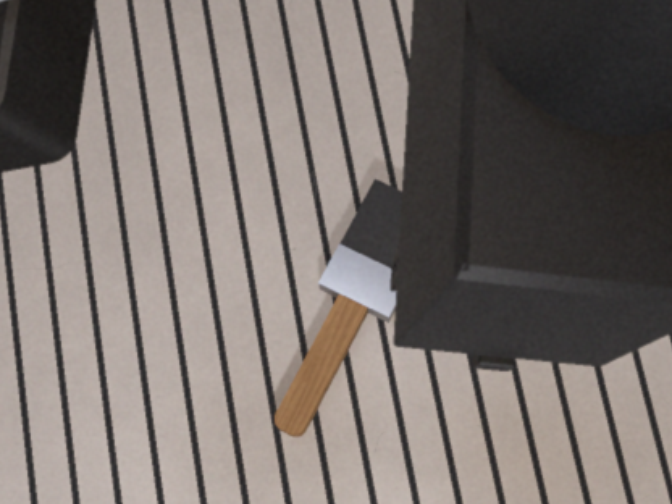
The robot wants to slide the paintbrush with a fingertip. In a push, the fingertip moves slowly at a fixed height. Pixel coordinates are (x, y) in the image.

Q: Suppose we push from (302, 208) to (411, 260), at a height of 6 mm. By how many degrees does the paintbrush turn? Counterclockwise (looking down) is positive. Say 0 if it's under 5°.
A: -31
